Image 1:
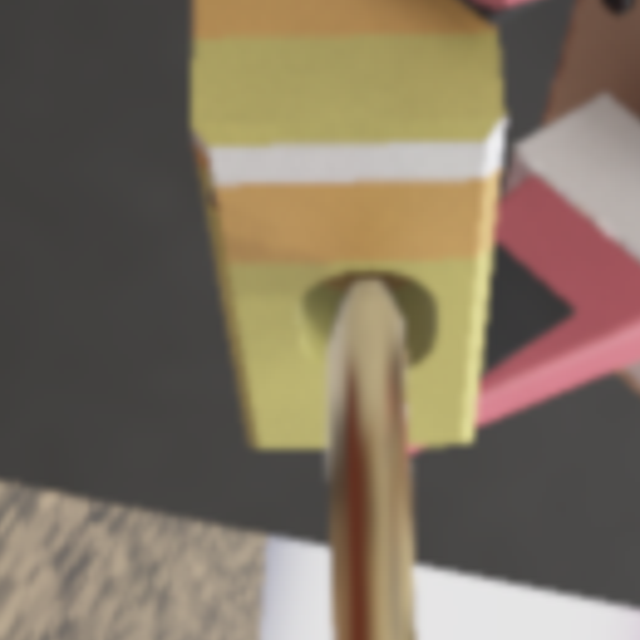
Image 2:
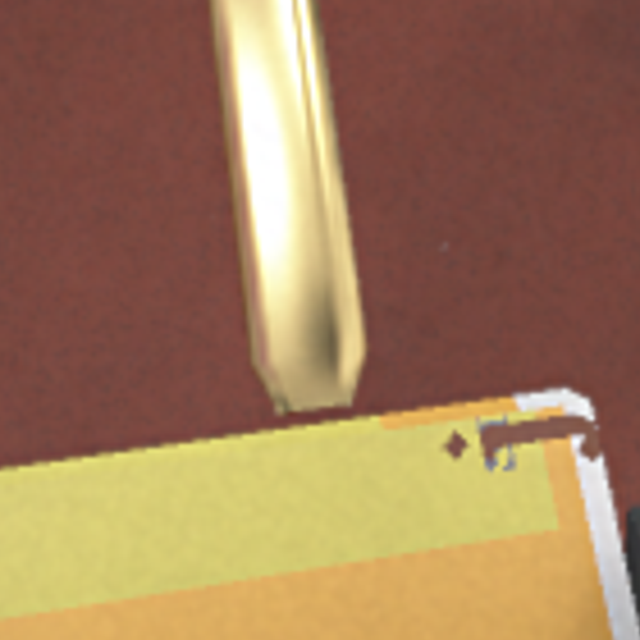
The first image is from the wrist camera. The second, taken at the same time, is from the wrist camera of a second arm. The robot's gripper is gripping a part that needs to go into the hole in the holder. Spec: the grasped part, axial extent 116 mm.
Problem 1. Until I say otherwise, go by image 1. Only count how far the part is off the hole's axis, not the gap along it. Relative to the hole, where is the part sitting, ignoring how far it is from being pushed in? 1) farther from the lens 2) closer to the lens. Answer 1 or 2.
2
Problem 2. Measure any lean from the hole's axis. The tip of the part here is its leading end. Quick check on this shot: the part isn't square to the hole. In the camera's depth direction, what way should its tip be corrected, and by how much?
Toward the camera, 2°
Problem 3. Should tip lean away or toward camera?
toward
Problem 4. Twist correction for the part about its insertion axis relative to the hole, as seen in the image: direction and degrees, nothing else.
counterclockwise 18°
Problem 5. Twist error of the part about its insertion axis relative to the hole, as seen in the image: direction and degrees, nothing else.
clockwise 18°
